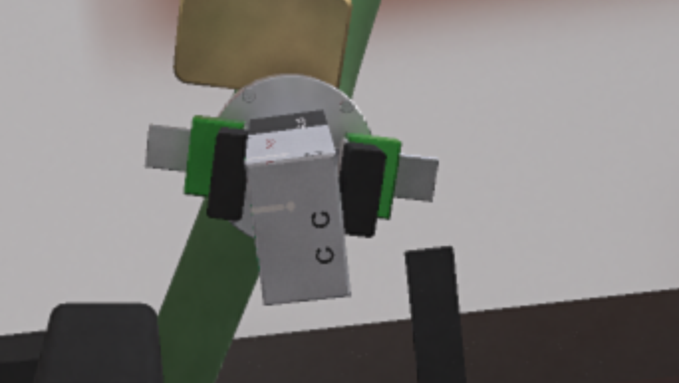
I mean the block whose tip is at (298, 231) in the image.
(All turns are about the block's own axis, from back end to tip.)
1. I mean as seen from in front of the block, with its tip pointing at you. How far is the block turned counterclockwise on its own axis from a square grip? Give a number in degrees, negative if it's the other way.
15
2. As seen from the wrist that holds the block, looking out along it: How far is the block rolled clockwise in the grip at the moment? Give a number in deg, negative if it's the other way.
15
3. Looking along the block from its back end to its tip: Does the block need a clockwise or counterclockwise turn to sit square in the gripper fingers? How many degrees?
Counterclockwise, 15°
